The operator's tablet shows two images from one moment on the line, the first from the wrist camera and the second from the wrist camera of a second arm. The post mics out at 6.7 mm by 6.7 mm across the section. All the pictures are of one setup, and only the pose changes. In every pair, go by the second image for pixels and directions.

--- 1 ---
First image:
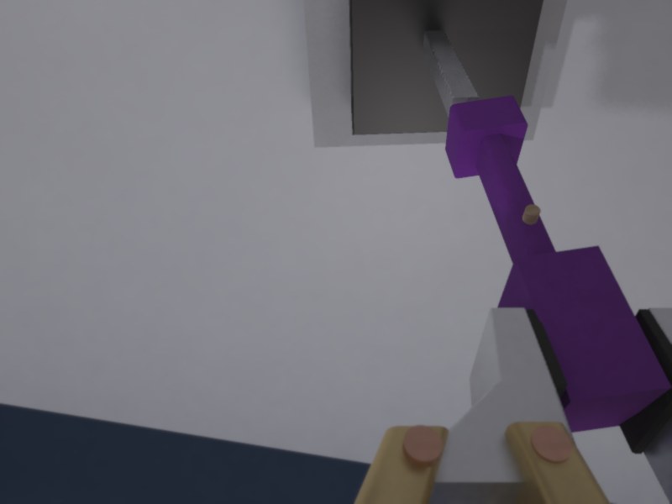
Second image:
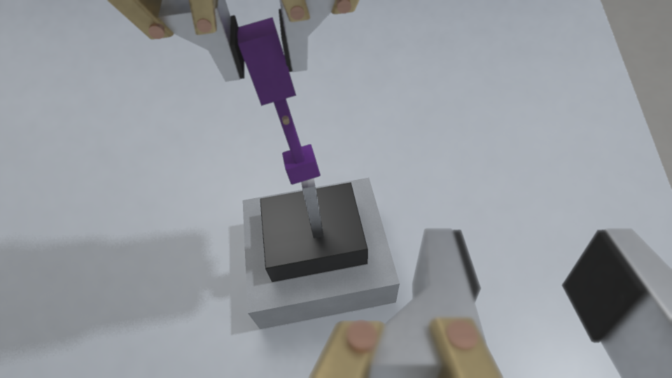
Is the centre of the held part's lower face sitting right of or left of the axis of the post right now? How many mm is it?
Left, 1.0 mm

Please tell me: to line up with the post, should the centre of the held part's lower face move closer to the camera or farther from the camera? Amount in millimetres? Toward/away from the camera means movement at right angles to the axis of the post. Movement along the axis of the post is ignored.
Farther, 1.2 mm

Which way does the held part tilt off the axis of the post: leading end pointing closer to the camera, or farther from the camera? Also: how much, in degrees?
Closer, 14°
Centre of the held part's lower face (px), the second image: x=303, y=171
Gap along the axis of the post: 10.2 mm

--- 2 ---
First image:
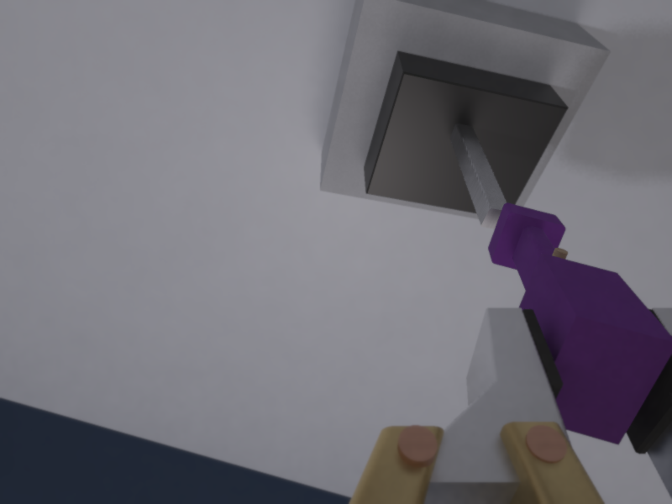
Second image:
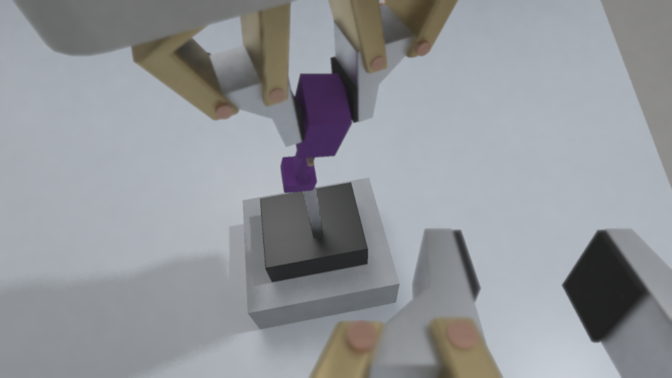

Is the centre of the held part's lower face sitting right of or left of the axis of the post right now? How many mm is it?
Left, 4.8 mm

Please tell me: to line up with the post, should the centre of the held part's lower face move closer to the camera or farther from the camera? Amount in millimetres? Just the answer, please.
Farther, 1.6 mm

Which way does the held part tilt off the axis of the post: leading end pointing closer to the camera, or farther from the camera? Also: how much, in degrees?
Farther, 17°
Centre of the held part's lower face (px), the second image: x=296, y=178
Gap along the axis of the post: 7.2 mm

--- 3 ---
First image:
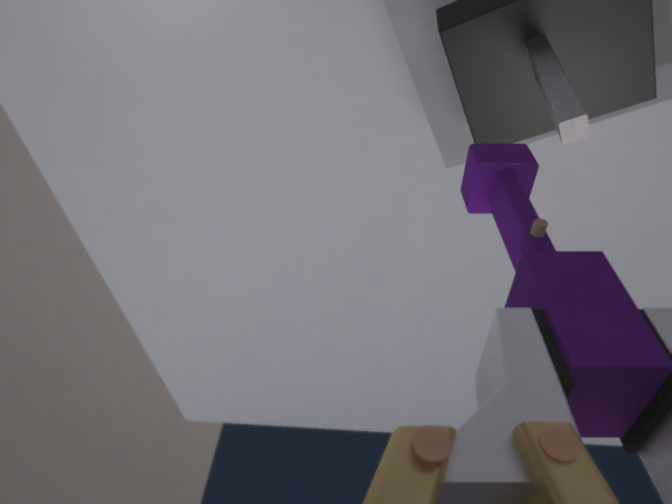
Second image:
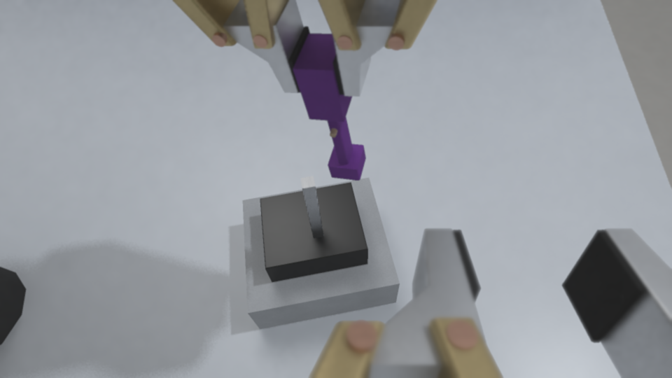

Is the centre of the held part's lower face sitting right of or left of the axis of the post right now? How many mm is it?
Right, 20.9 mm

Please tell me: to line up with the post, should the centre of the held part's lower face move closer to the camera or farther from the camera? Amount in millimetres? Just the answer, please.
Closer, 0.7 mm

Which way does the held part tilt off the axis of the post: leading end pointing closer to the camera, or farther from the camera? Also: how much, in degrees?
Farther, 1°
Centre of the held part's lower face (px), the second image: x=348, y=167
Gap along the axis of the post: 6.9 mm

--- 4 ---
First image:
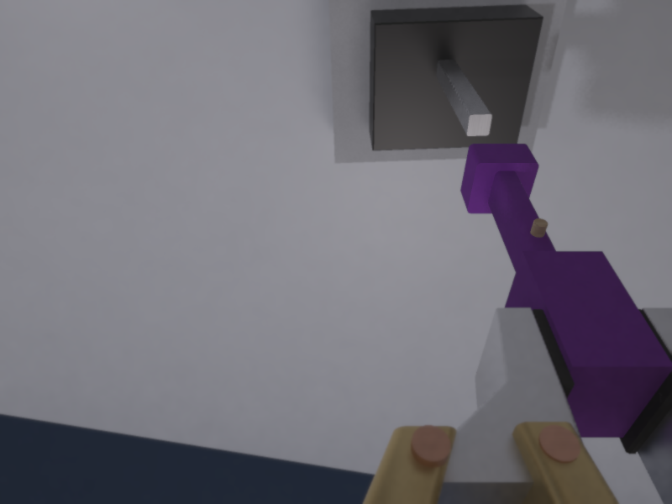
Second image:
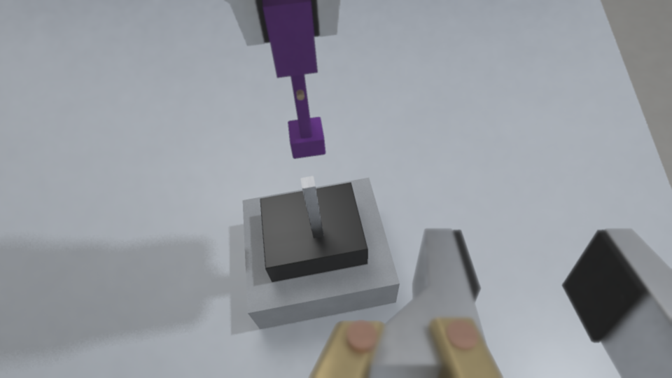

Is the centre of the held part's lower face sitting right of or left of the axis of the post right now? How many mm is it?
Right, 3.2 mm

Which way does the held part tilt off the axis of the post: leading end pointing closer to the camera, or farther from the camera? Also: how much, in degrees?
Closer, 3°
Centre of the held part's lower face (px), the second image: x=307, y=145
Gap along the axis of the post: 26.8 mm
